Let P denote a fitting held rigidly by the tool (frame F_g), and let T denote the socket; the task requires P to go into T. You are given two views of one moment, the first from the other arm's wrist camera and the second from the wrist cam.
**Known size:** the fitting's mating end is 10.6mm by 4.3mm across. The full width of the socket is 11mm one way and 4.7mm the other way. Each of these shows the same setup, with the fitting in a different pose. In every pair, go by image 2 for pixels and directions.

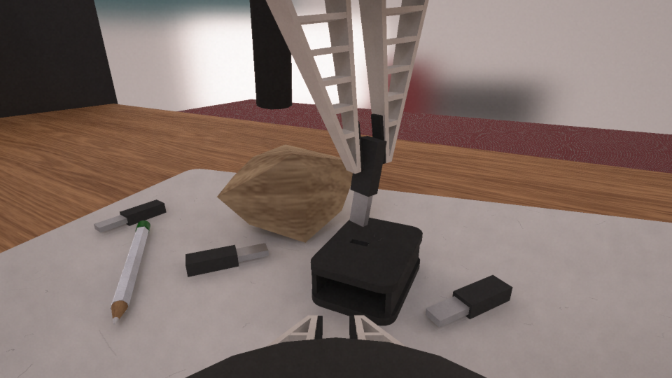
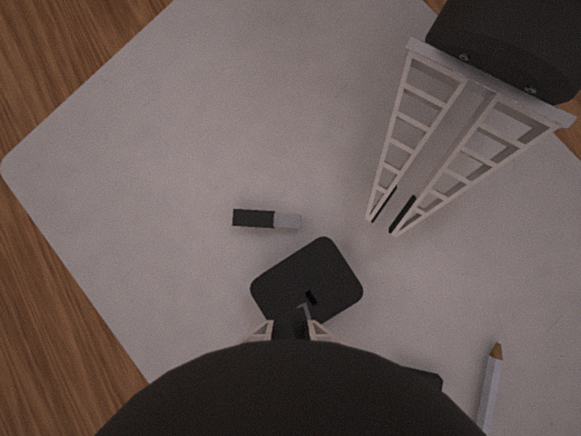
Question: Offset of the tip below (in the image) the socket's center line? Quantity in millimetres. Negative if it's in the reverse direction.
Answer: 6
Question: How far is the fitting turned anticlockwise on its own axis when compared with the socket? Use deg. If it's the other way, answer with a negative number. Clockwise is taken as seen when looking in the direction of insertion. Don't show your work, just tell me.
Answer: -14.7
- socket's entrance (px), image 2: [311, 298]

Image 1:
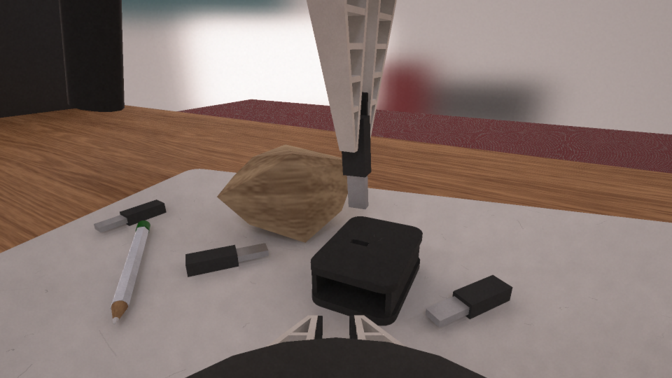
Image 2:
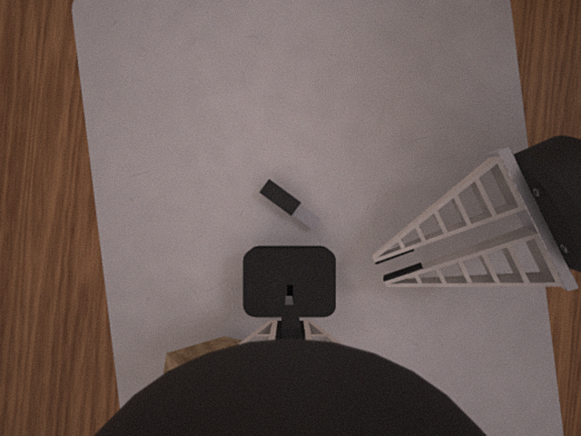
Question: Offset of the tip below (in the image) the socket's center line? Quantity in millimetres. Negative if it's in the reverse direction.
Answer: 1
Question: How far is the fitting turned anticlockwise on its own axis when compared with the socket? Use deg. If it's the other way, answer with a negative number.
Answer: 0.0
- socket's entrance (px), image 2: [289, 292]
